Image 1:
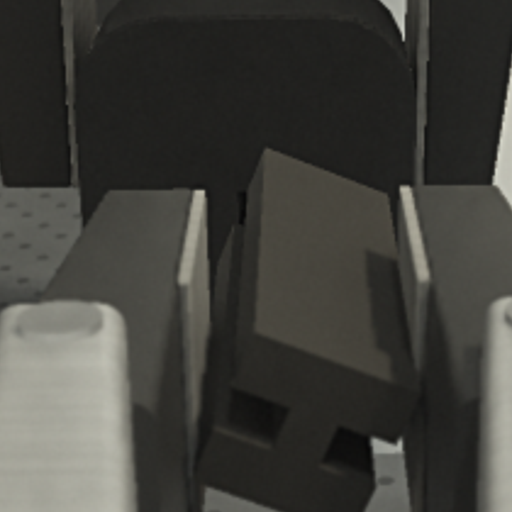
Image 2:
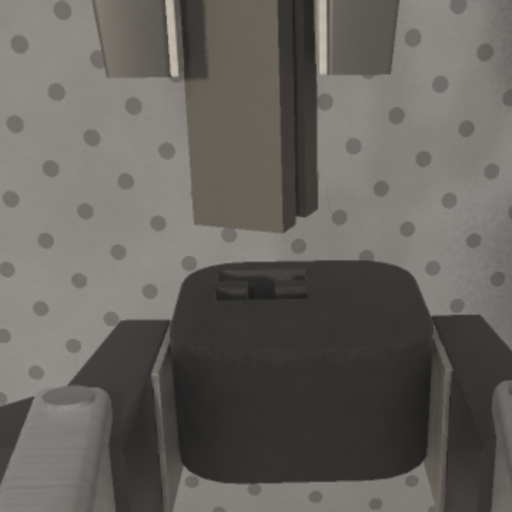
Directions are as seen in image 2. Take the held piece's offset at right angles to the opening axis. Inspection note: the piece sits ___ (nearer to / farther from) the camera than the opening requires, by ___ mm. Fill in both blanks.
Nearer to, 6 mm
